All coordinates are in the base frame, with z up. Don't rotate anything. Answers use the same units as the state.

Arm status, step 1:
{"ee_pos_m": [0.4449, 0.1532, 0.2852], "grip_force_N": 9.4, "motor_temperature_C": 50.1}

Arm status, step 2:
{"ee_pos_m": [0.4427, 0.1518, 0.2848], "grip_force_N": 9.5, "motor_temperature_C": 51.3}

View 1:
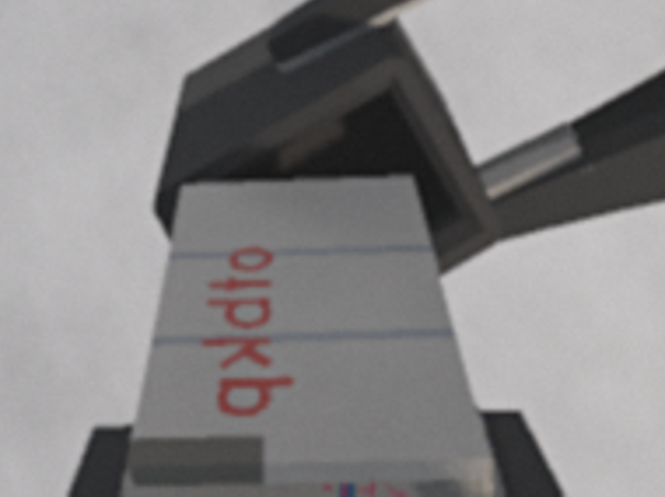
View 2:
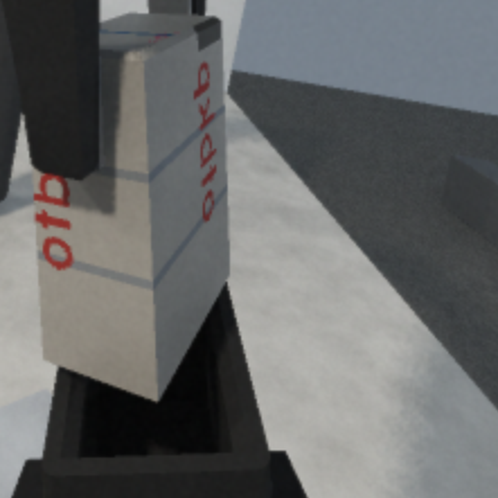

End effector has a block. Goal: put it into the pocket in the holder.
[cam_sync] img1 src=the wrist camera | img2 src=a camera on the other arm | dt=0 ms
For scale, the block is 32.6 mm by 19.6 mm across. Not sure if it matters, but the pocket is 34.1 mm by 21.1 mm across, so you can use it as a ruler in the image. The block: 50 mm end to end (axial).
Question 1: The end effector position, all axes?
[0.4427, 0.1518, 0.2848]
